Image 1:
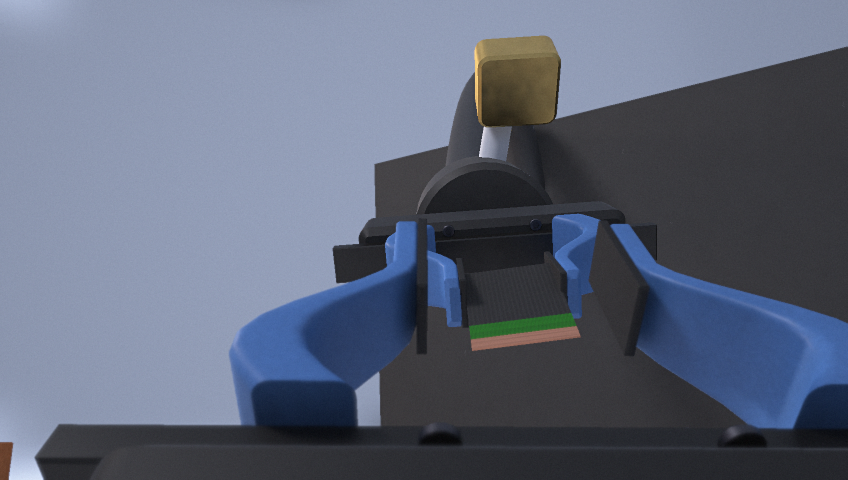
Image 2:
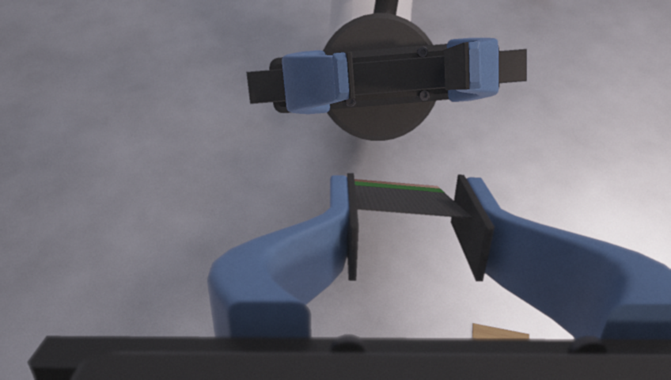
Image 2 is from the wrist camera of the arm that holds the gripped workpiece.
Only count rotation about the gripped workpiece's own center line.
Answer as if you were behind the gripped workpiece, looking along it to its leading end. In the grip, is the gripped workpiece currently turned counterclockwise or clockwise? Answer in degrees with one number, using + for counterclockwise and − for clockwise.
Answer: -4

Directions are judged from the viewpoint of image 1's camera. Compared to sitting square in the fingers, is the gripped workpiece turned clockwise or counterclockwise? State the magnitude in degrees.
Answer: 4° counterclockwise
